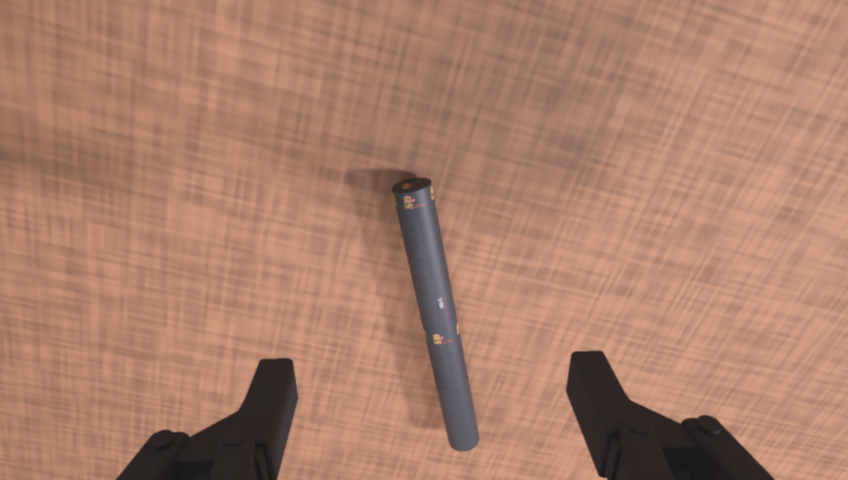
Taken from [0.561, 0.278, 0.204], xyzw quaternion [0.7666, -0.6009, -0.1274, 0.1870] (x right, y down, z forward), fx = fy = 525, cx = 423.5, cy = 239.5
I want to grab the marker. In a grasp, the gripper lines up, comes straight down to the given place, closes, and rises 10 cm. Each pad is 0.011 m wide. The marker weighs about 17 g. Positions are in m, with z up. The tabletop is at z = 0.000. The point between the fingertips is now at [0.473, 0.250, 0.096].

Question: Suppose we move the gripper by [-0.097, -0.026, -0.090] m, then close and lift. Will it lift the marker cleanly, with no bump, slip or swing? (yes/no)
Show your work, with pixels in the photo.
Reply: Open fingertips: [354, 414] and [496, 410]
Their height above the table: 0.006 m
Way in: clear.
The fingers overlap it by 0.010 m from their tips.
Width at the pads: 0.016 m
Once gripped, the pads press on it head-on.
Weight: about 17 g
Center of mass: [441, 328], 0.053 m horizontally from the middle of where it's gripped
The pads can hold that.
Answer: yes
